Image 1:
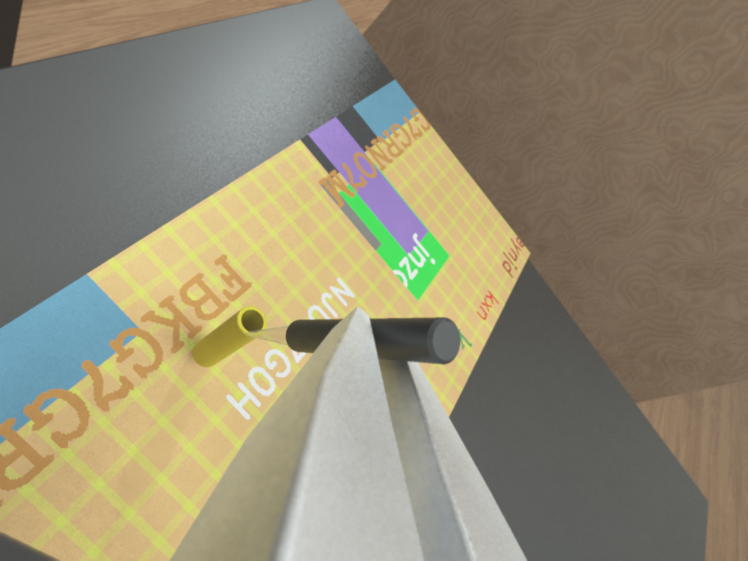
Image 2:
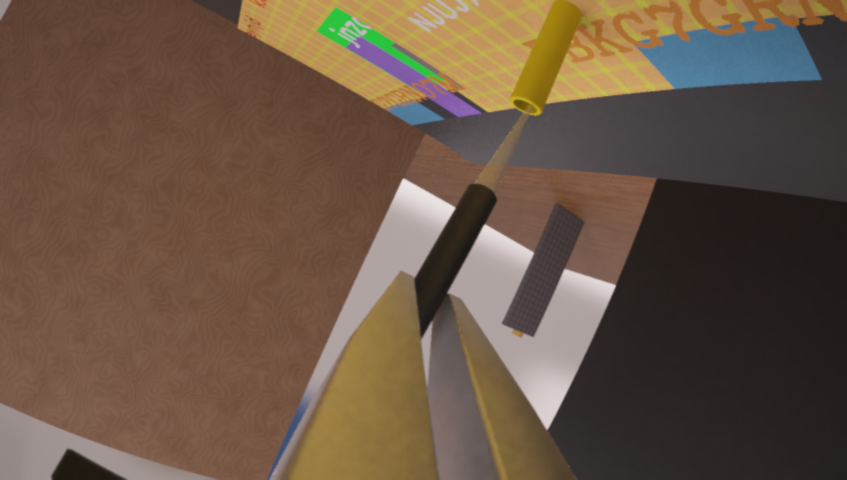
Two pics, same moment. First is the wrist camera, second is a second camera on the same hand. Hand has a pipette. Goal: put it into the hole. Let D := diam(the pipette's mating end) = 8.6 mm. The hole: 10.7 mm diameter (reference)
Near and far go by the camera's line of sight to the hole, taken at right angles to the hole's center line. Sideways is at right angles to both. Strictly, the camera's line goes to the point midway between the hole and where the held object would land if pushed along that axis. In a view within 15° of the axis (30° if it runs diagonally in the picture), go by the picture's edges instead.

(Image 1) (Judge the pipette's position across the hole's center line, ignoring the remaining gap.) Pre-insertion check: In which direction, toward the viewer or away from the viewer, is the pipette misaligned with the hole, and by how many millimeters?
Toward the viewer, 7.1 mm
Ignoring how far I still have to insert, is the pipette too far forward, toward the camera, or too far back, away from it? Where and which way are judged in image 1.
It's too far forward.
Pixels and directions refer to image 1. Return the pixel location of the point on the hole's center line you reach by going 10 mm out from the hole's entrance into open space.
[263, 313]
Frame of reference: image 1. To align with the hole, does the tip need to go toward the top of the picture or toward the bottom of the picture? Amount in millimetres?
Up, 3.3 mm
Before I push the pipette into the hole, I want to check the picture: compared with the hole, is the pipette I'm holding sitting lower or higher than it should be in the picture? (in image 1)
lower
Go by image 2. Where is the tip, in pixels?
[530, 106]
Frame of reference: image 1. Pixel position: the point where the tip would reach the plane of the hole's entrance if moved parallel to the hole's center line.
[245, 335]
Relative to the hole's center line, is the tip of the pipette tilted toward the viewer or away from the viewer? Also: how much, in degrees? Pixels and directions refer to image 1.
Away, 12°
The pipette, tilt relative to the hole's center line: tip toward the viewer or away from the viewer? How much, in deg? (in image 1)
Away, 12°
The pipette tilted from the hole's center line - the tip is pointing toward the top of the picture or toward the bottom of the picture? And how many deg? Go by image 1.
Up, 14°
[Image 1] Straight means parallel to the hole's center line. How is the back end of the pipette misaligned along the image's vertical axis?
Tilted down
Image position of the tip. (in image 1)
[247, 334]
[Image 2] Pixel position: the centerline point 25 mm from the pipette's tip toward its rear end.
[505, 152]
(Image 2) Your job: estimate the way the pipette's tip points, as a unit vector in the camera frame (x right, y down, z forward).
[0.48, -0.81, 0.34]
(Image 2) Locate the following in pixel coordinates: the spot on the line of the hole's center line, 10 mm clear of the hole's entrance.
[516, 127]
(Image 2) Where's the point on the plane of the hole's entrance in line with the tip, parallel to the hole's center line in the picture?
[532, 101]
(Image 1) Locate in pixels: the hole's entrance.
[252, 321]
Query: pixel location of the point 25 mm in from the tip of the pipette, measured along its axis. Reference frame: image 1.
[274, 334]
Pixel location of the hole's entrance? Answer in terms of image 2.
[525, 106]
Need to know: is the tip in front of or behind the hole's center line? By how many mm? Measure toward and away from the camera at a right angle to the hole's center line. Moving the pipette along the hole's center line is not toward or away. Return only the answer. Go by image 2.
In front, 7.6 mm
